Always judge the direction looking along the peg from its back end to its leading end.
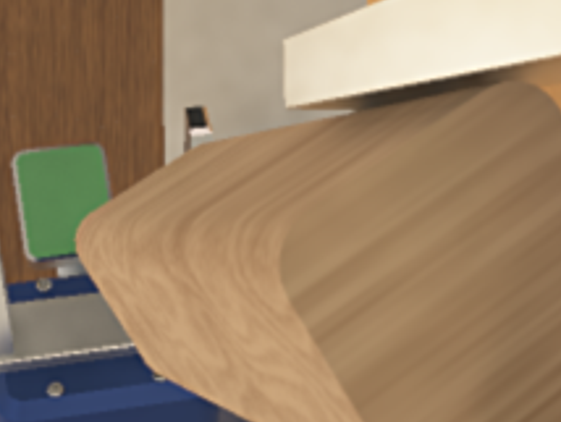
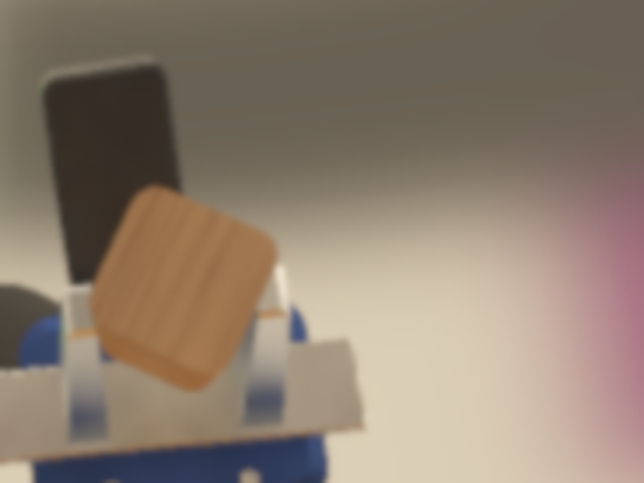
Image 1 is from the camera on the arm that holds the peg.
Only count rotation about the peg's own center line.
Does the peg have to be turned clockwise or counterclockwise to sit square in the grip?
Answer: Clockwise

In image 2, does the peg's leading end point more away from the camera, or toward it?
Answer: Toward

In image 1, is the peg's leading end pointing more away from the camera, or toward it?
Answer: Away
